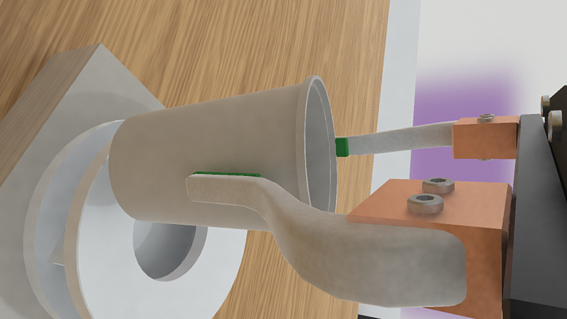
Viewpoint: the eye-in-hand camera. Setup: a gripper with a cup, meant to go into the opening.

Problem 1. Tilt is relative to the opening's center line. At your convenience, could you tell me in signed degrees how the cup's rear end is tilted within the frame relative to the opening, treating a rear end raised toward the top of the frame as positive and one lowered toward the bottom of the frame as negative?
+4°
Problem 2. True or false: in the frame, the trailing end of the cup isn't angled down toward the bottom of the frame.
True
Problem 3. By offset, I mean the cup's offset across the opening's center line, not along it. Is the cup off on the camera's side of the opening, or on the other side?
the camera's side
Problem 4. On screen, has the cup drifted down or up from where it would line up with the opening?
Up
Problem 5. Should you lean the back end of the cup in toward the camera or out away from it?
toward
